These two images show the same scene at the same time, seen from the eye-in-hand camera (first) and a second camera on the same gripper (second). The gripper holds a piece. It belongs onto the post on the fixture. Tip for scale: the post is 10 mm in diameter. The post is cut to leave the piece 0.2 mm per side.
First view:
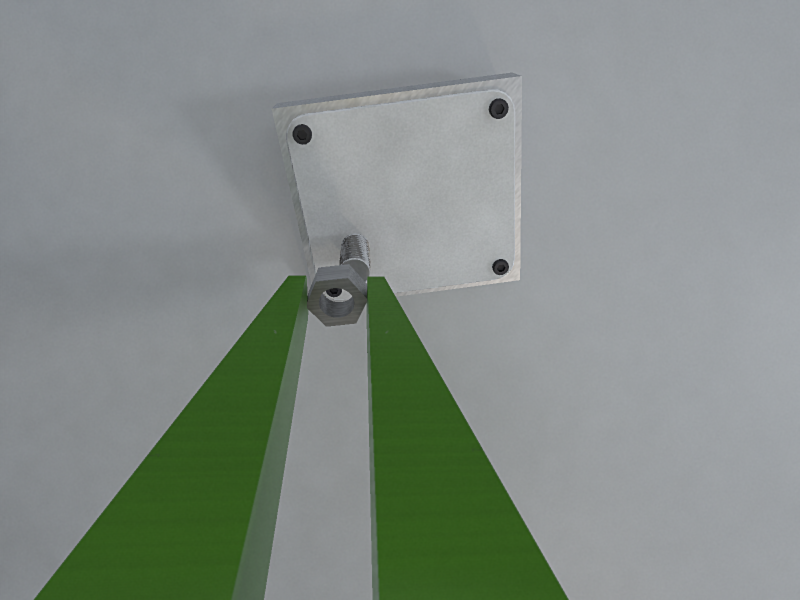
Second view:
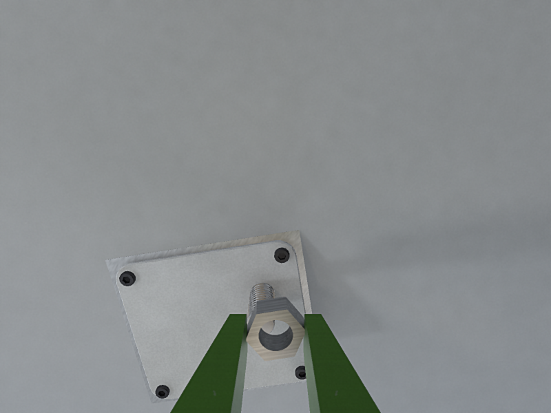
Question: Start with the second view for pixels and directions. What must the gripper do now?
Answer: Tilt the piece's rear end 4 deg further from the camera, pivoting on its leading end. Shift the piece 5 mm to the left and 4 mm further from the camera. Then slide it straight on.
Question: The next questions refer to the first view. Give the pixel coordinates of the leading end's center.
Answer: [338, 288]
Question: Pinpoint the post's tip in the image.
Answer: [354, 272]
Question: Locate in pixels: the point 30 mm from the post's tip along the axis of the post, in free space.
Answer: [353, 324]
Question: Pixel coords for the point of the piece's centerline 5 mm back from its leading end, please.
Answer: [337, 296]
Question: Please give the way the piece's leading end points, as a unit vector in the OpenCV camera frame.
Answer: [-0.04, -0.54, 0.84]
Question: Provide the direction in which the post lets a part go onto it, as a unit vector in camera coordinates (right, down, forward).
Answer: [-0.07, -0.49, 0.87]
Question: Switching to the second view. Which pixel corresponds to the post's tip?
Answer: [260, 324]
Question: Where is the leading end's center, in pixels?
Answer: [275, 320]
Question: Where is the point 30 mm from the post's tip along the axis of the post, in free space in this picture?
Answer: [255, 395]
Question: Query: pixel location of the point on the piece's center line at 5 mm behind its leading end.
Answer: [275, 329]
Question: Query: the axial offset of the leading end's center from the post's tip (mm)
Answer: 3
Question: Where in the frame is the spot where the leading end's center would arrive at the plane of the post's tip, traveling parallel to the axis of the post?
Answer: [275, 314]
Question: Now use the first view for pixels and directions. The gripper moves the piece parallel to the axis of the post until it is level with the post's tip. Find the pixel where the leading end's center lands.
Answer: [338, 283]
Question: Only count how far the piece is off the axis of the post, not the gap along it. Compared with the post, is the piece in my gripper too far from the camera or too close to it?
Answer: It's too far from the camera.
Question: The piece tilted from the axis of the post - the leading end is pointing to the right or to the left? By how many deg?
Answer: 1 deg right
